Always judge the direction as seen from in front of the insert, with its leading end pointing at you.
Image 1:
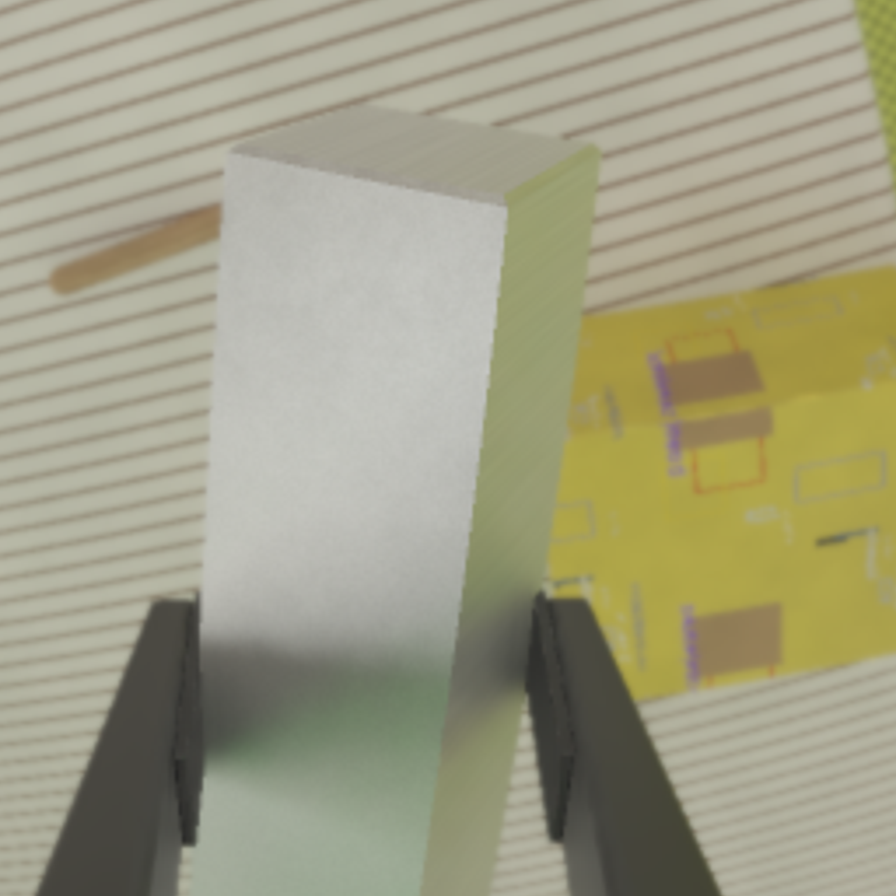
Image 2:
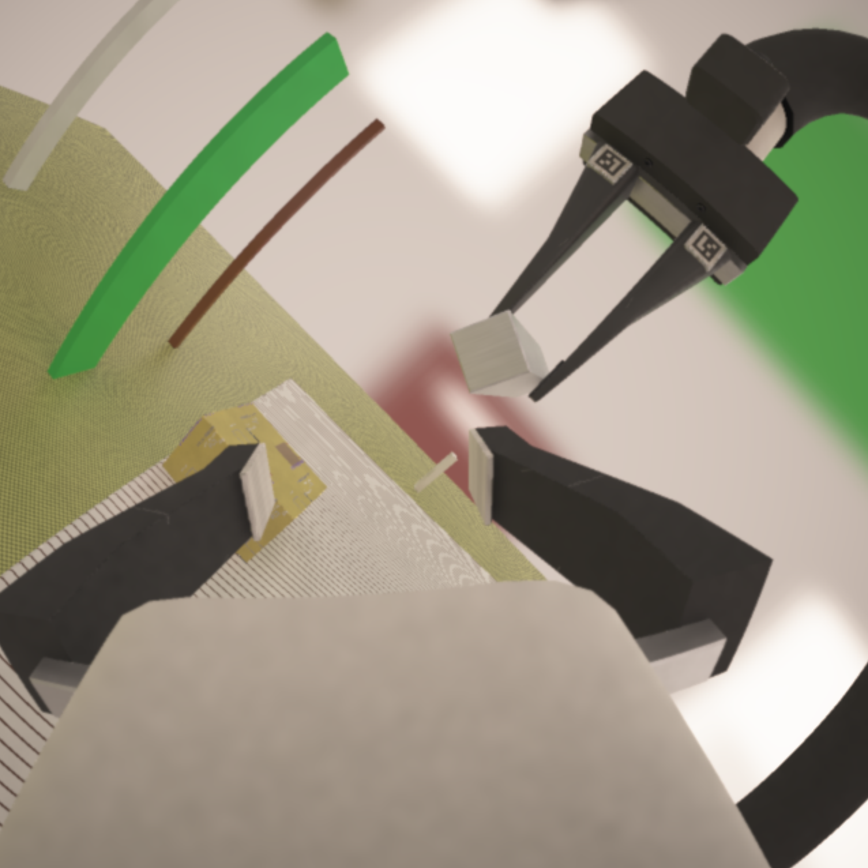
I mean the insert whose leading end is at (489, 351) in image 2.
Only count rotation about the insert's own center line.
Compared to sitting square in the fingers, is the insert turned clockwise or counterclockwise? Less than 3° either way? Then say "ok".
clockwise
